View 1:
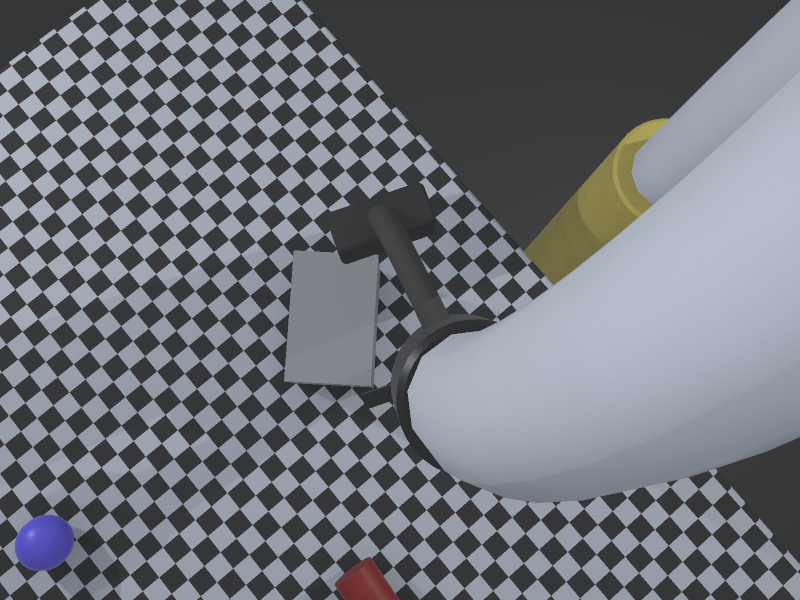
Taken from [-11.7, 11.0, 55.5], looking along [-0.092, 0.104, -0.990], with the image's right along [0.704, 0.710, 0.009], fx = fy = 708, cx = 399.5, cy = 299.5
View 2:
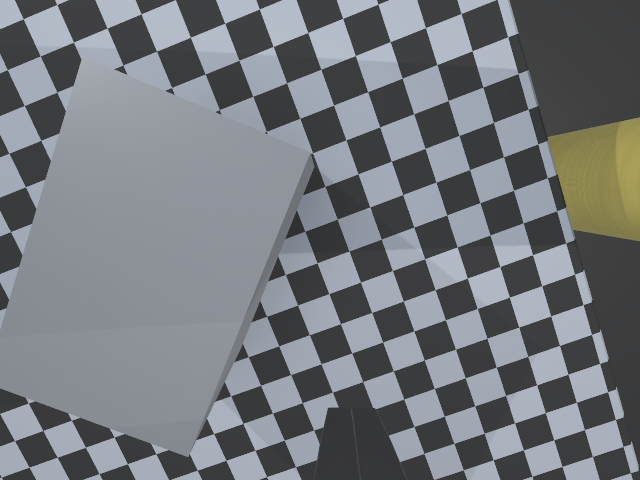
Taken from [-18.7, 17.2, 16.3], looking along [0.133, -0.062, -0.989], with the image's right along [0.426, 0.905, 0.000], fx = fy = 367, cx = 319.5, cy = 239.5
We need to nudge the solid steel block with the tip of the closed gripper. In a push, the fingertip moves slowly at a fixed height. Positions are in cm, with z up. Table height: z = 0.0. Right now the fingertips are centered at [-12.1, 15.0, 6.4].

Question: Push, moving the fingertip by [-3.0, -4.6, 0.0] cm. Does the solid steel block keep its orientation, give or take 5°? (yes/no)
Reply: no

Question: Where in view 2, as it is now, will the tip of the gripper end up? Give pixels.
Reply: [161, 400]
